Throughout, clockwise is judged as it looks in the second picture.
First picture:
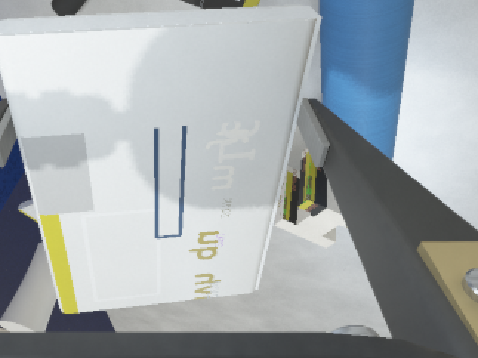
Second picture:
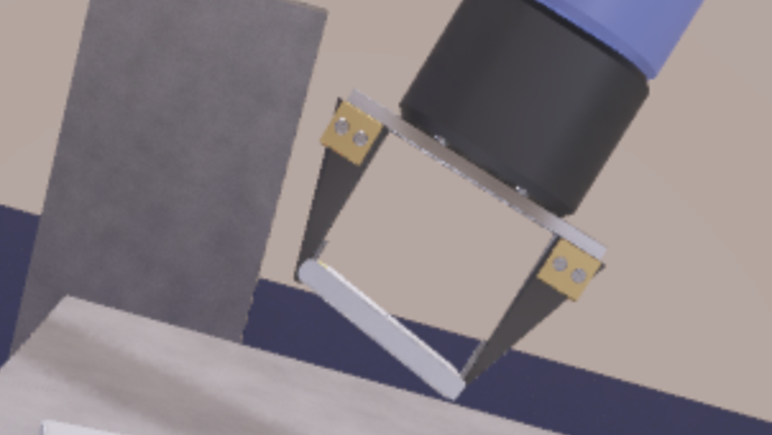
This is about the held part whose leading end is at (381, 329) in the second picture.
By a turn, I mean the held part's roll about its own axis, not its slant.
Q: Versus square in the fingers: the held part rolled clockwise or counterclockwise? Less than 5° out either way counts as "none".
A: clockwise
